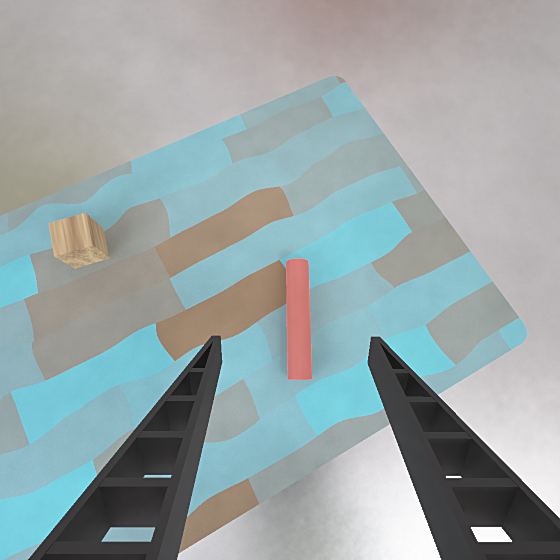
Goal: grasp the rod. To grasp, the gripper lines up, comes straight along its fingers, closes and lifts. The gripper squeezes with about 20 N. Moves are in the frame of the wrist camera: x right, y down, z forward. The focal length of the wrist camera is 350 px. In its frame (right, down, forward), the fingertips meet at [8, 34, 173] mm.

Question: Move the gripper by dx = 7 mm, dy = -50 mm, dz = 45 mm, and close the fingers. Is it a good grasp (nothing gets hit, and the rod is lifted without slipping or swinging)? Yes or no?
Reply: No

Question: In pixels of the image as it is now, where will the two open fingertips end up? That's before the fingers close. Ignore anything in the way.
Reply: [245, 254] and [362, 255]

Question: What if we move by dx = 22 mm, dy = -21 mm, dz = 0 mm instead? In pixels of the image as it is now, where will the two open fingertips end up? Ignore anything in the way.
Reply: [266, 305] and [413, 306]

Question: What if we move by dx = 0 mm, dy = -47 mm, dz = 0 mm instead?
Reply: [221, 253] and [369, 254]

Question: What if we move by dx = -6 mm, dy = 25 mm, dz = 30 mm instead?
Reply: [219, 382] and [345, 383]
